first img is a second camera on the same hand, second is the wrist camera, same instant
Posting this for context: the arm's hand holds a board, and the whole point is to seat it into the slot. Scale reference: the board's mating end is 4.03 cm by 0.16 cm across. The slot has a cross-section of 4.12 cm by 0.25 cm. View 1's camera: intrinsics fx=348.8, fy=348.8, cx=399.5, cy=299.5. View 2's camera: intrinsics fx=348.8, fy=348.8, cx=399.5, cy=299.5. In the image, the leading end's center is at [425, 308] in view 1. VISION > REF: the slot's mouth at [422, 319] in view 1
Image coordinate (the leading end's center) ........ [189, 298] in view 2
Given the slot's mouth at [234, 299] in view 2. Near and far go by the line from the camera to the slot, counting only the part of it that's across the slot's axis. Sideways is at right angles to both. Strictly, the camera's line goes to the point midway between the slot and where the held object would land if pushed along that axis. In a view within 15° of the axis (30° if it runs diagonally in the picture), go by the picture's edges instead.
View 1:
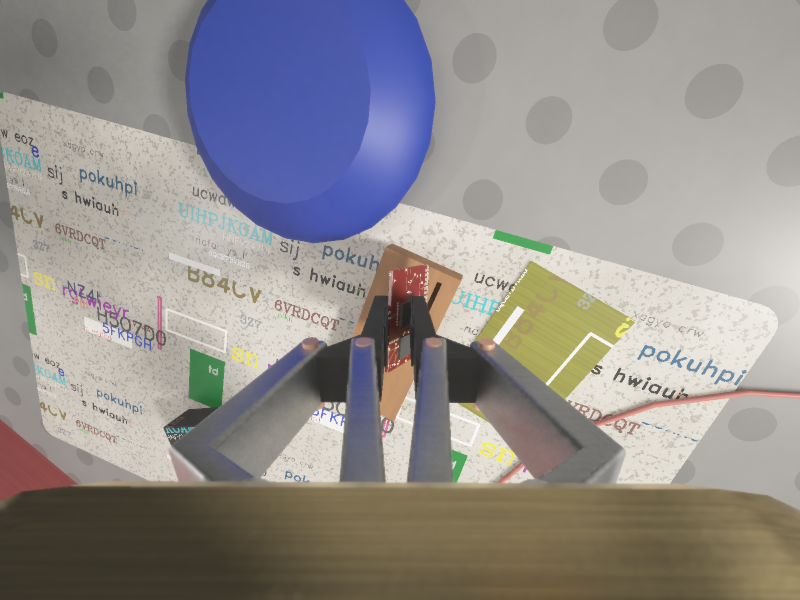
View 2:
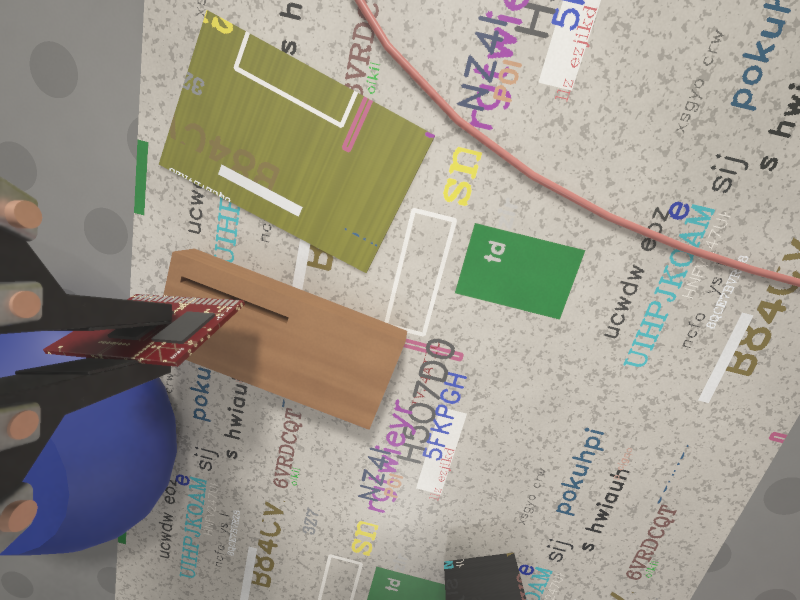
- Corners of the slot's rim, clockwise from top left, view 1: [437, 281], [442, 283], [409, 354], [405, 352]
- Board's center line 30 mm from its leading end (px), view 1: [389, 322]
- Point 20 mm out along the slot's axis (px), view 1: [414, 335]
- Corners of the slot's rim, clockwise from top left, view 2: [181, 276], [288, 317], [286, 323], [180, 282]
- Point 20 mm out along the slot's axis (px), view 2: [199, 314]
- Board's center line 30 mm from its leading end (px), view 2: [110, 355]
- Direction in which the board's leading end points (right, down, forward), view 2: [0.17, -0.50, 0.85]
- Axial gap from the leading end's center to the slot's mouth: 10 mm
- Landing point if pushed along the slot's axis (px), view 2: [208, 292]
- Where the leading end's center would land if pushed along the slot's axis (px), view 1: [429, 301]

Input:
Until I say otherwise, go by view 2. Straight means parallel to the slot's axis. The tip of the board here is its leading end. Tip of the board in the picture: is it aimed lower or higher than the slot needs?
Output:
higher

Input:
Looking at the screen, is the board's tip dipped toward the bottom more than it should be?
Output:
No

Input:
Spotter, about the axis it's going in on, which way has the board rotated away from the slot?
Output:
Counterclockwise

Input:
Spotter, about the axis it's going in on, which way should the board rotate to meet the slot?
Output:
Clockwise

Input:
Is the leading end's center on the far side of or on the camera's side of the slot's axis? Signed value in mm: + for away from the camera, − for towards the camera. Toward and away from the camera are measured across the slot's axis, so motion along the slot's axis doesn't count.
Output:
8

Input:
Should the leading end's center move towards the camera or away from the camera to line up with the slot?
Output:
Towards

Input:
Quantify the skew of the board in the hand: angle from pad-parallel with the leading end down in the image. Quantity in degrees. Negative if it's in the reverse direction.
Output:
-30.4

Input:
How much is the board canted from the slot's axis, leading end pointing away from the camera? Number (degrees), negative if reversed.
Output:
-11.7

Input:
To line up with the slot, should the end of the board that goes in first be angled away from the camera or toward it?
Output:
away

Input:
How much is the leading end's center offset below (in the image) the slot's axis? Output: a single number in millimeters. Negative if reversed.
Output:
-6

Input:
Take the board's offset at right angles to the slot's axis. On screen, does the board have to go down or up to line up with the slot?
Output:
Down
